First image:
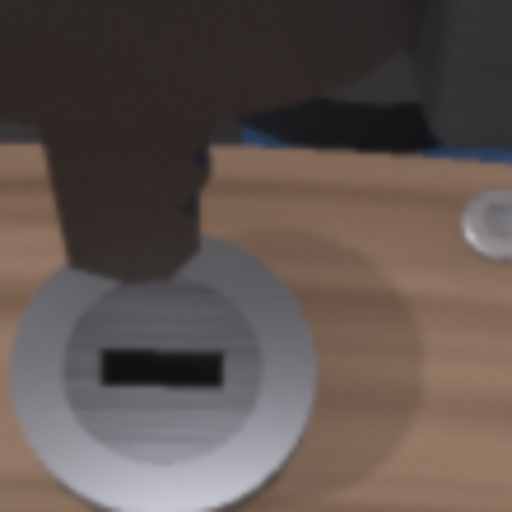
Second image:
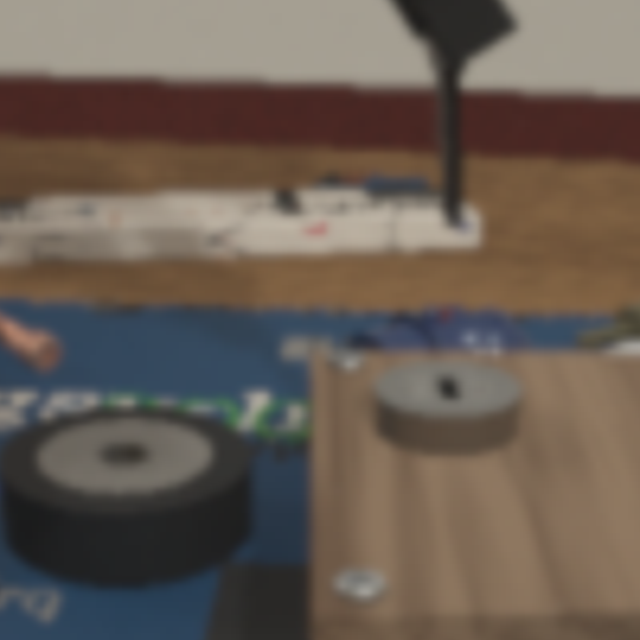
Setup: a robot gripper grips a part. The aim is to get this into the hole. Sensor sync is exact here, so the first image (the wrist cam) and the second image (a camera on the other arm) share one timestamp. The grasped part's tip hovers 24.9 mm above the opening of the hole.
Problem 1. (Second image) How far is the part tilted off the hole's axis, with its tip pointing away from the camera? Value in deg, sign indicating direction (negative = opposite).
-0.7

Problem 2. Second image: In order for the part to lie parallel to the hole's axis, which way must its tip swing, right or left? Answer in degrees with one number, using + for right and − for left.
-3.7
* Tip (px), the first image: (145, 265)
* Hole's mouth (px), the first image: (162, 369)
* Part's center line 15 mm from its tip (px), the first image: (137, 154)
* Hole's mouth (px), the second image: (448, 386)
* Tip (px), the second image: (452, 224)
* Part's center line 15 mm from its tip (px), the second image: (448, 121)
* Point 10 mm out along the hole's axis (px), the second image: (450, 323)
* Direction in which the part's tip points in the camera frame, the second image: [0.06, 0.97, 0.24]
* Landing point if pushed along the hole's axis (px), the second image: (447, 386)
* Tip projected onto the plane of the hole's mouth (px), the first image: (162, 366)
